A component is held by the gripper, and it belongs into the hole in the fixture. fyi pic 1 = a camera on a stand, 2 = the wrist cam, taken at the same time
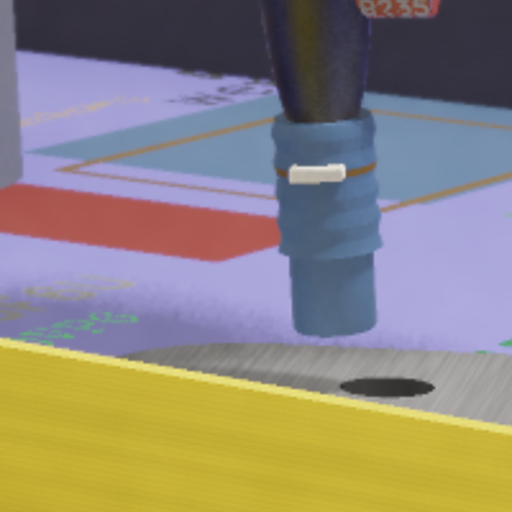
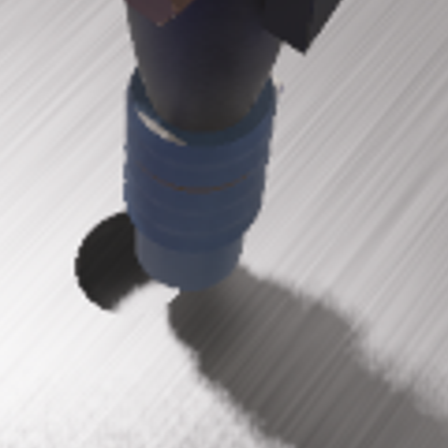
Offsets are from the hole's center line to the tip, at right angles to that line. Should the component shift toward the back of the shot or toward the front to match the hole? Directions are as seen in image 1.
Toward the back
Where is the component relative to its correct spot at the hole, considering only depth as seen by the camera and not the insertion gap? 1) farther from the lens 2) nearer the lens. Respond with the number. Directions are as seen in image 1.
2
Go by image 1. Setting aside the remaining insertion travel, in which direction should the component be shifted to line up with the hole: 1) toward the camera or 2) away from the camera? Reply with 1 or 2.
2
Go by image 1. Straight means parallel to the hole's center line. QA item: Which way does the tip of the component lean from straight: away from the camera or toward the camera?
The tip leans 2.7° away from the camera.
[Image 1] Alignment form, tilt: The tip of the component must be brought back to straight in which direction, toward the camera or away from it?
The tip must be brought back 2.7° toward the camera.
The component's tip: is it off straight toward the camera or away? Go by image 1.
Away, by 2.7°.
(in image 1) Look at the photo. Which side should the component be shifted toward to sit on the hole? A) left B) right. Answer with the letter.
B
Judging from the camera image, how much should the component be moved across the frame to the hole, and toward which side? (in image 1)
5.2 mm toward the right
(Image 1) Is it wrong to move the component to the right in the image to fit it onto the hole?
No
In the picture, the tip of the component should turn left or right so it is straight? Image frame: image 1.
left
